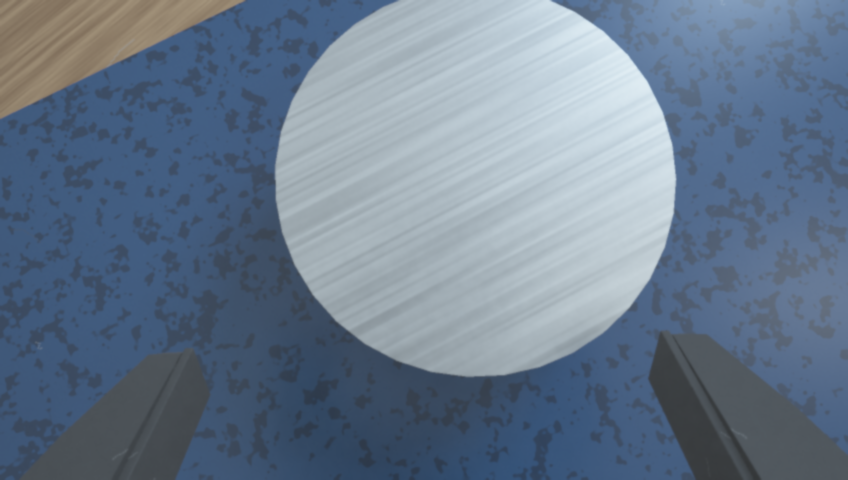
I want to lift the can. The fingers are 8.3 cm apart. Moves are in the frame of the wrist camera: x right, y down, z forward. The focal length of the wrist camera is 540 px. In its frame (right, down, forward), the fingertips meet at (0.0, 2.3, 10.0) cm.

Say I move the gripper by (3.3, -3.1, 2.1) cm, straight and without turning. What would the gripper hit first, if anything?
The can

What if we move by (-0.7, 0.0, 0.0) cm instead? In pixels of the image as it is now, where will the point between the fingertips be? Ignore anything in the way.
(390, 362)

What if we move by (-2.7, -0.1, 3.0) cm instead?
(313, 328)

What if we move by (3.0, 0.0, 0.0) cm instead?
(592, 362)

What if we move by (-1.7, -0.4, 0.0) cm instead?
(336, 340)
